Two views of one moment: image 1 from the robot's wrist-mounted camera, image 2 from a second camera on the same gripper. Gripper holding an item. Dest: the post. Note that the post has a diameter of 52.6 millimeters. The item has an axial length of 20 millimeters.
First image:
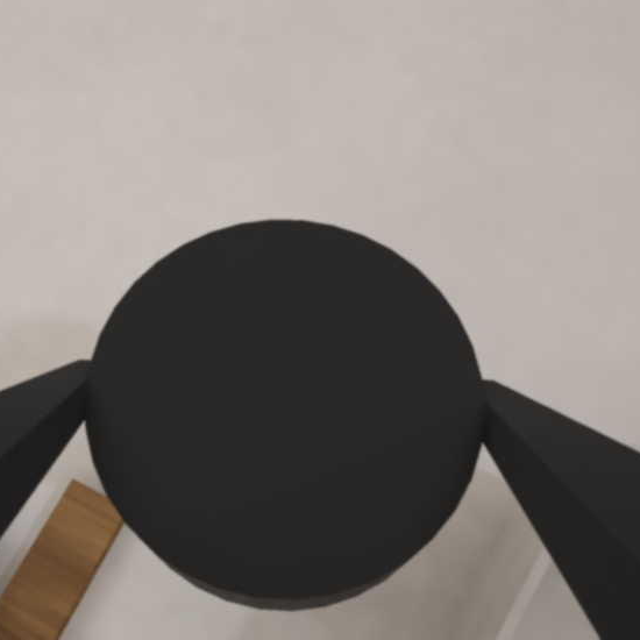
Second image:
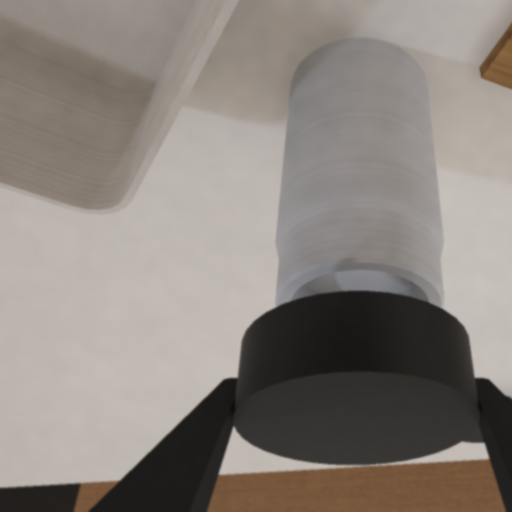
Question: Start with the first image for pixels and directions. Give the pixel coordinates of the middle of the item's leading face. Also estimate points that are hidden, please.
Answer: [281, 426]

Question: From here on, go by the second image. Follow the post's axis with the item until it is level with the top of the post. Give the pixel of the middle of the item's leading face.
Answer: [355, 268]

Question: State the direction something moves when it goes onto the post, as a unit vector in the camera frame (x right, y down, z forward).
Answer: [0.00, -0.79, 0.61]

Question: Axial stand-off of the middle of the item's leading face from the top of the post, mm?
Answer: 25.6 mm

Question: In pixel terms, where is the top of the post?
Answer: [359, 308]

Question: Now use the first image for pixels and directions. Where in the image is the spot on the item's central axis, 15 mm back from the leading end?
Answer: [281, 397]

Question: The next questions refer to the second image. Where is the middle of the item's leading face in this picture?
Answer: [355, 351]

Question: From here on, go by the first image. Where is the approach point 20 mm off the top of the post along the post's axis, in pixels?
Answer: [279, 323]

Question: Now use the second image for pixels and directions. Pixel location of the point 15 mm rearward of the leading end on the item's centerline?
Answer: [356, 406]

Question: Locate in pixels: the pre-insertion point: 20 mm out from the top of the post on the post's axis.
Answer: [360, 368]

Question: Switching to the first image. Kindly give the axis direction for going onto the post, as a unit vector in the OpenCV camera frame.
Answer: [0.04, 0.45, 0.89]

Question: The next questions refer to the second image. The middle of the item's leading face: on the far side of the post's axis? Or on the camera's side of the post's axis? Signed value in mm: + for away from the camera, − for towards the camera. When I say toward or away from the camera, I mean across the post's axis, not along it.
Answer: -22.3

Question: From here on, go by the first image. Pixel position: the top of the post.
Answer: [277, 363]

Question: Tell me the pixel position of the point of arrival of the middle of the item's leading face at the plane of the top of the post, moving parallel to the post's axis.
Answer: [279, 466]

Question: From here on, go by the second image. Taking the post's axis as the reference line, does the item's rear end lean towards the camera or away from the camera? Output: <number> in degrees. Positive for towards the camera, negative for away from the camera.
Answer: +1
